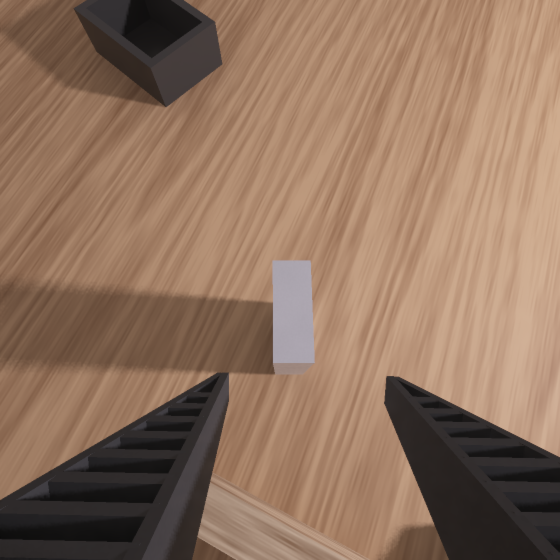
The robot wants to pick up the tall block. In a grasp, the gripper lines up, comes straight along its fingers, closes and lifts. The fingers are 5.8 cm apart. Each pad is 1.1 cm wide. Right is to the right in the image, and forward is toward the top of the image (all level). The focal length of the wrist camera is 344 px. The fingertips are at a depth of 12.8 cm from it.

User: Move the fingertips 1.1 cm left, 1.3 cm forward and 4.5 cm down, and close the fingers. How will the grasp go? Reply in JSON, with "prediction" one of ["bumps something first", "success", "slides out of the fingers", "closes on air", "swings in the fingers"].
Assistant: {"prediction": "success"}

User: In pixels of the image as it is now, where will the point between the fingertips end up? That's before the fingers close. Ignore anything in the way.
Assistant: (277, 364)

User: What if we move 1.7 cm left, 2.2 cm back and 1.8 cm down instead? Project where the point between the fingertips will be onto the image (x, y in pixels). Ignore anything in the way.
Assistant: (262, 445)

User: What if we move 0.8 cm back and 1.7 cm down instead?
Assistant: (304, 409)
